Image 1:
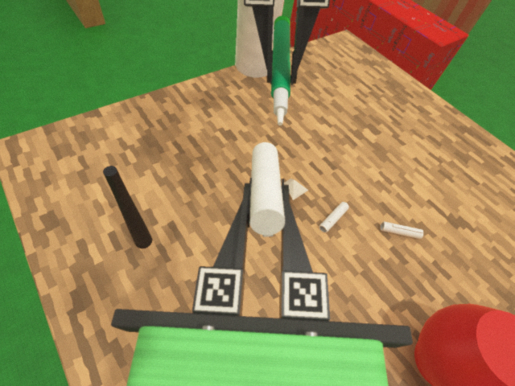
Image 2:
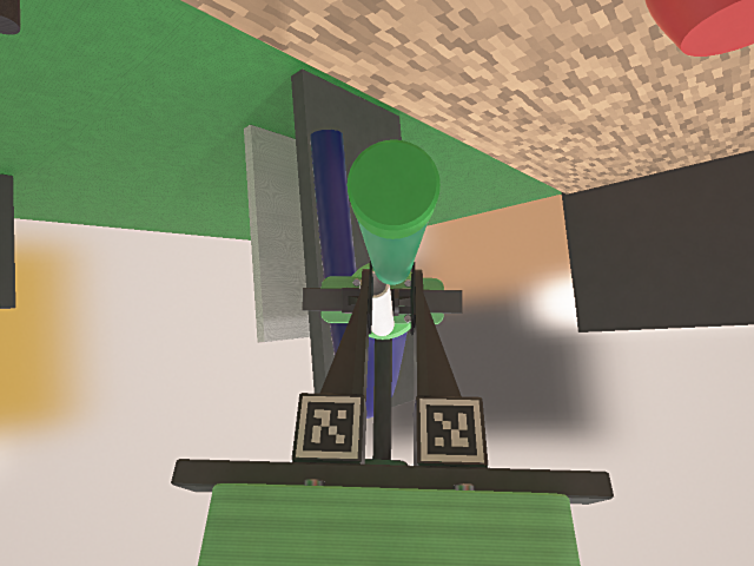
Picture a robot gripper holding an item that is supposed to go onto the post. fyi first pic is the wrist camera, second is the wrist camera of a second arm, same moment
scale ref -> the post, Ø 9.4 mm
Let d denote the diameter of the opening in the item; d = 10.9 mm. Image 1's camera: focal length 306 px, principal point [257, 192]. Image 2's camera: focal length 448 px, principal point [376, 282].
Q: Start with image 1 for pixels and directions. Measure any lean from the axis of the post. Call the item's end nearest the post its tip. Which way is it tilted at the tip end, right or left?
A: left
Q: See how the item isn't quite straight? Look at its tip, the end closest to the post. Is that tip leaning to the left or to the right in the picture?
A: Left
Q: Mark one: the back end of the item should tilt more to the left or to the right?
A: left
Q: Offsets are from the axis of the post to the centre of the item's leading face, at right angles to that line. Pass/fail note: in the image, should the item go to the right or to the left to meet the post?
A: To the right
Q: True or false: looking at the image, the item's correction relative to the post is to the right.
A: True
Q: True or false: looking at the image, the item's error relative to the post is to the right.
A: False
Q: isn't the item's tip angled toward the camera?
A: no
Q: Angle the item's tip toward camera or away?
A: toward
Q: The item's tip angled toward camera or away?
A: away
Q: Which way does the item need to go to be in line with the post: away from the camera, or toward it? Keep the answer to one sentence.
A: It needs to go away from the camera.
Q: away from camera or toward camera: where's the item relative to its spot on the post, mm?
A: toward camera, 1.7 mm
